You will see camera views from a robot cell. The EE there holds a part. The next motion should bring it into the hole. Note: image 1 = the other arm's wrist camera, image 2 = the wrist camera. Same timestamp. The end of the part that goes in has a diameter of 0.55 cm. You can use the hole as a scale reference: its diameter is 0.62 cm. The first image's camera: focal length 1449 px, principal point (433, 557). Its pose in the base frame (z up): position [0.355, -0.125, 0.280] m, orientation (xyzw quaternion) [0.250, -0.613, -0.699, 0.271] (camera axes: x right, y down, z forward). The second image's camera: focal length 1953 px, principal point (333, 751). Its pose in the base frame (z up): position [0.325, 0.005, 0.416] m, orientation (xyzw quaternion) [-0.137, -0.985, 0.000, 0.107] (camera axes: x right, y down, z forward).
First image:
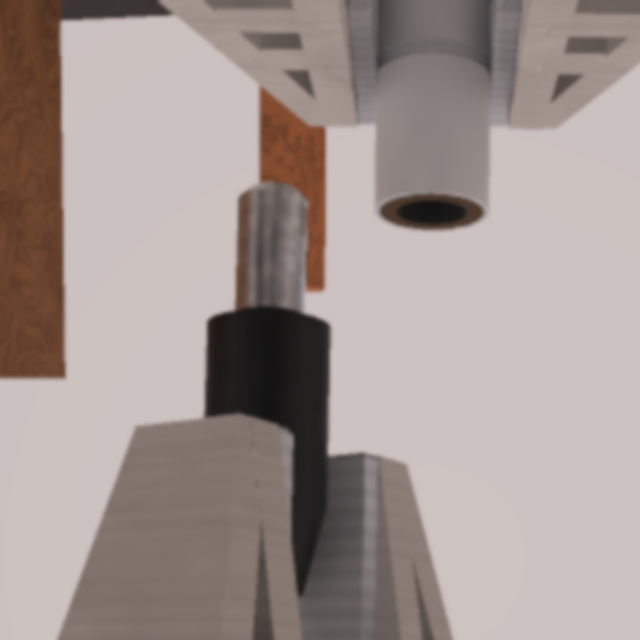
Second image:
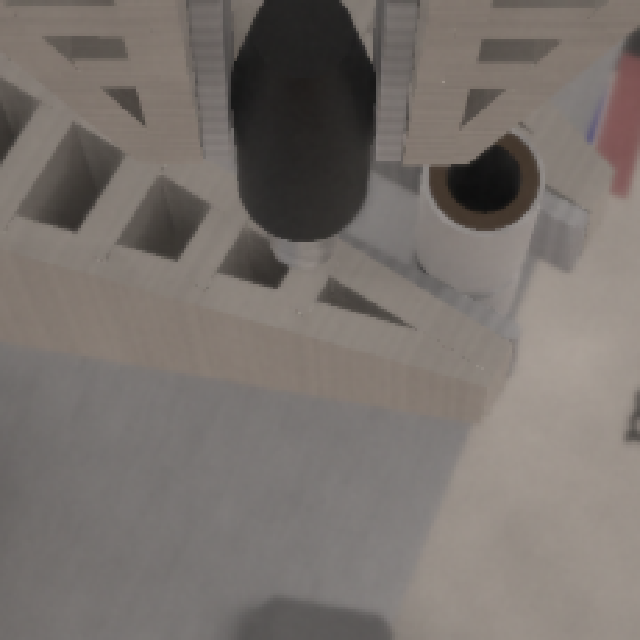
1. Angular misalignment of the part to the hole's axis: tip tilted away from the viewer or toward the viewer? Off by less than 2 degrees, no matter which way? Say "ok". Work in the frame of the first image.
ok
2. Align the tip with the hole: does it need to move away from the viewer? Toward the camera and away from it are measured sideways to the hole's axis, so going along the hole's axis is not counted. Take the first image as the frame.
Yes
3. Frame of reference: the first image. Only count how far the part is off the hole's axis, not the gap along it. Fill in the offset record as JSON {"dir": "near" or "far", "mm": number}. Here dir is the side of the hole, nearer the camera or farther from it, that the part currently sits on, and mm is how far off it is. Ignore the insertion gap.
{"dir": "near", "mm": 8.8}
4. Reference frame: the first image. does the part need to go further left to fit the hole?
no
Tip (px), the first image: (272, 190)
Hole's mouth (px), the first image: (431, 212)
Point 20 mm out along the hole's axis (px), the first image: (429, 440)
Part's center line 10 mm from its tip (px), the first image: (269, 313)
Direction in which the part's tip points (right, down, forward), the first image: [0.01, -0.99, 0.11]
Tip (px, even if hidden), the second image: (303, 240)
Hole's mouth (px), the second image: (483, 177)
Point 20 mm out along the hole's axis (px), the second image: (509, 52)
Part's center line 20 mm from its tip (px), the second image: (303, 122)
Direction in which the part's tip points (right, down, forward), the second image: [-0.01, 0.15, 0.99]
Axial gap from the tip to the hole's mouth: 1.8 mm
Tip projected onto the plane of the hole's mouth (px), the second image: (303, 249)
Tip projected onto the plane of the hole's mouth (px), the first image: (273, 169)
